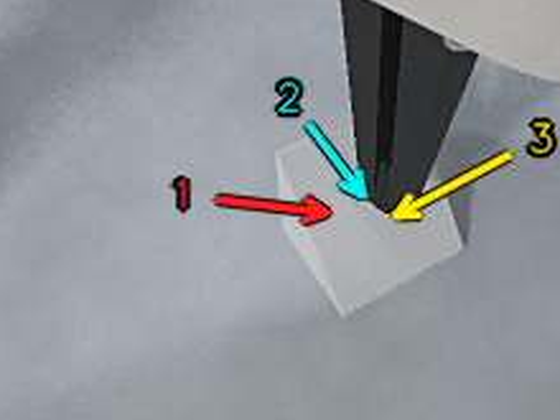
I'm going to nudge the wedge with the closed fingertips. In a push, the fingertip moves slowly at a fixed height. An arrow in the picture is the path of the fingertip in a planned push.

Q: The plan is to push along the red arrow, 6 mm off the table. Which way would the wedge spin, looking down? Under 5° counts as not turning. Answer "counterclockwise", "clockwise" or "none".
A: counterclockwise
